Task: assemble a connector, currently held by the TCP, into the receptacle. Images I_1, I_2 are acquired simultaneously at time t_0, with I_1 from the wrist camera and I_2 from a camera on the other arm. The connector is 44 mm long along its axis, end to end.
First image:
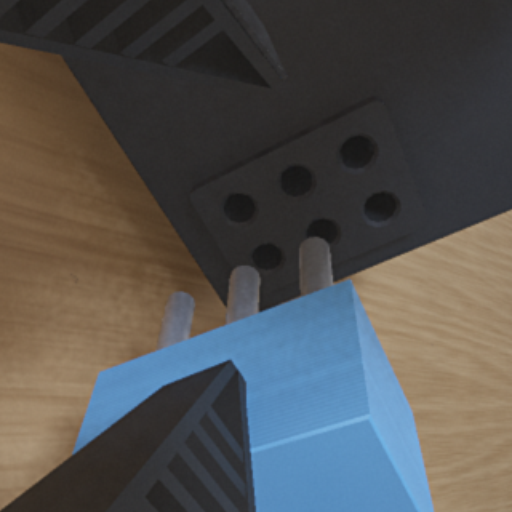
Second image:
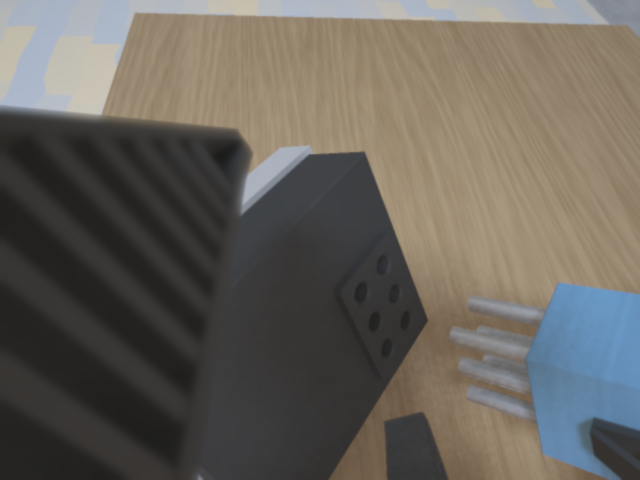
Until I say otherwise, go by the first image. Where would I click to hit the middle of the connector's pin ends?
[261, 305]

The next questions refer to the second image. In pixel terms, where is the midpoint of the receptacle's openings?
[386, 308]

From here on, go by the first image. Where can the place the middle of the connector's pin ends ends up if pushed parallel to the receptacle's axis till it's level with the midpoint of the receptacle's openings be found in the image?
[262, 234]

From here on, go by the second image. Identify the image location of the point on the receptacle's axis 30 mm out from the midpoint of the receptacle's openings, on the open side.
[481, 330]

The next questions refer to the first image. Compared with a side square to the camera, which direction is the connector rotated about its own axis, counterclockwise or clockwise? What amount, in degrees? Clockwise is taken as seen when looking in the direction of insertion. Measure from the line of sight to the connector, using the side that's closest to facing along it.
Counterclockwise, 28°

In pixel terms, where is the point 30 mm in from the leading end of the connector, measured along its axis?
[255, 441]

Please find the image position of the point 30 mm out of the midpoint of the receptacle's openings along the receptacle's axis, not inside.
[318, 297]

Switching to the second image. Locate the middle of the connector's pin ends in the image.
[470, 348]

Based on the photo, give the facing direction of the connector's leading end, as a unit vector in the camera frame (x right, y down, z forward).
[-0.75, -0.10, 0.66]

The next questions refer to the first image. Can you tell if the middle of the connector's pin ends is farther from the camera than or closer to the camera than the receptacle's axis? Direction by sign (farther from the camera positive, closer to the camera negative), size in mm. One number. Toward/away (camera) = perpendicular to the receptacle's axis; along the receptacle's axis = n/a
4.8

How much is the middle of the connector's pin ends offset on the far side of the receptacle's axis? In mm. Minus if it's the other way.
4.8

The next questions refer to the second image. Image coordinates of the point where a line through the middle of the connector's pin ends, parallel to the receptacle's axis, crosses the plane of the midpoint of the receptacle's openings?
[397, 329]

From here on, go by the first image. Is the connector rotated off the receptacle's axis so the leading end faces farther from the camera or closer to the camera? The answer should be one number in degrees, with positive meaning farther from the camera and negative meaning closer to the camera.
-1

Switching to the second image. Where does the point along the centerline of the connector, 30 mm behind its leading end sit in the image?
[592, 381]

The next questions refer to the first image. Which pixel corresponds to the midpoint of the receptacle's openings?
[309, 209]

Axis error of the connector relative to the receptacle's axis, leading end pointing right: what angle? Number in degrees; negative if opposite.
1

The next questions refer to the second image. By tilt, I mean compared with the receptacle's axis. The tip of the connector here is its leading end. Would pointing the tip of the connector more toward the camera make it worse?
Yes

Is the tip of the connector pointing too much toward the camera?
Yes
